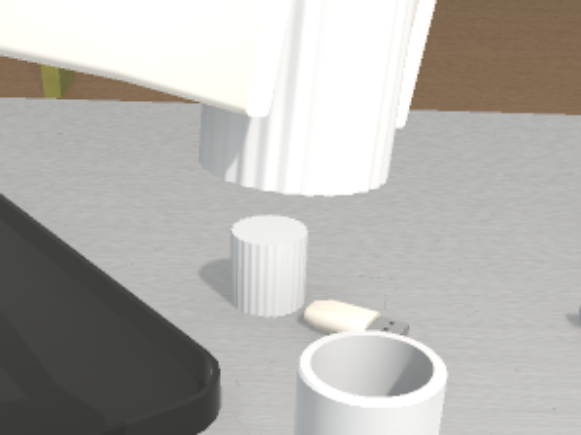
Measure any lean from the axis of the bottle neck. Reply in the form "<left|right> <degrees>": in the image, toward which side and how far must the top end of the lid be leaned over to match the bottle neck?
left 4
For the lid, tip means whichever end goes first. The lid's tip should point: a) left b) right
b
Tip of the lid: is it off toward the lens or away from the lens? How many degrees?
Toward the lens, 5°
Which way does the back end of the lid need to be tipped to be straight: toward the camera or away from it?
The back end needs to be tipped toward the camera.
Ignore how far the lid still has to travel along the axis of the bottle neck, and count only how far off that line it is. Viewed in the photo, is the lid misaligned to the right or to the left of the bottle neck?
Left
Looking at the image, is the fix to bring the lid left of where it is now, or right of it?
The fix is to bring it right.
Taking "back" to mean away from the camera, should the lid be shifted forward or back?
forward
